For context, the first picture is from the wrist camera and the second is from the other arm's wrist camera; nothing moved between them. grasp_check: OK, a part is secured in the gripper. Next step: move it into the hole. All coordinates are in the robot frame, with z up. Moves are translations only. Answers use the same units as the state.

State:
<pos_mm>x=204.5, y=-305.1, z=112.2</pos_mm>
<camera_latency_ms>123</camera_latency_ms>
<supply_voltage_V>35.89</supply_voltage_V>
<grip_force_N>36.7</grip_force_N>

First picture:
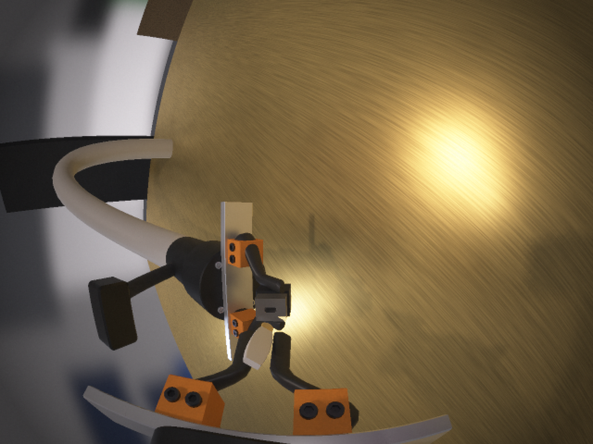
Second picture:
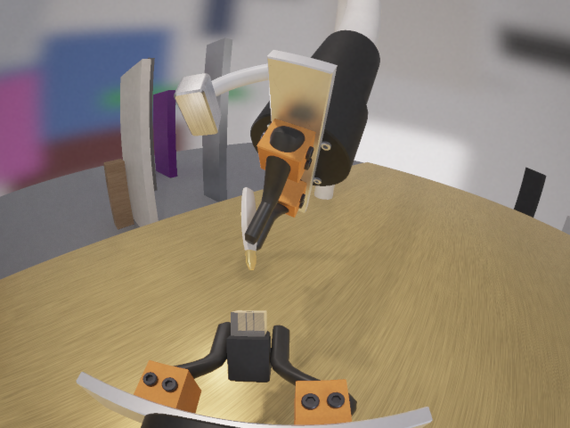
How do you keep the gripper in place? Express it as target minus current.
x=0.0, y=0.0, z=0.0
